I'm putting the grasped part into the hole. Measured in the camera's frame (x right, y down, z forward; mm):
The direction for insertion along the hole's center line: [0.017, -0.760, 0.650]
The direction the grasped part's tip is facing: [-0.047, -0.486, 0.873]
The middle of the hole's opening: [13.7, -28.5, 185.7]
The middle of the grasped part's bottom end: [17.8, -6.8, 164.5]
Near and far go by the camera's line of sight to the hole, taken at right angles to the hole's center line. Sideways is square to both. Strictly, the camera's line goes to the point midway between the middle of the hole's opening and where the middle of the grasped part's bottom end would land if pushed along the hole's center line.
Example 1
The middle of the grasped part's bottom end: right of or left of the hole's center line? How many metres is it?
right, 0.005 m

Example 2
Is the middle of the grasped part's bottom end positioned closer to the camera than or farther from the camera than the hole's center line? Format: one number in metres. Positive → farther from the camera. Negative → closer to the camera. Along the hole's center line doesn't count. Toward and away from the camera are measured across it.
-0.001

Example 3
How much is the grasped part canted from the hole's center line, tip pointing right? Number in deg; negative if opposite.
-6

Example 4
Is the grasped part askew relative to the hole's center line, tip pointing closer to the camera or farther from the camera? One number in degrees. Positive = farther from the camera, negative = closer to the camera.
+20
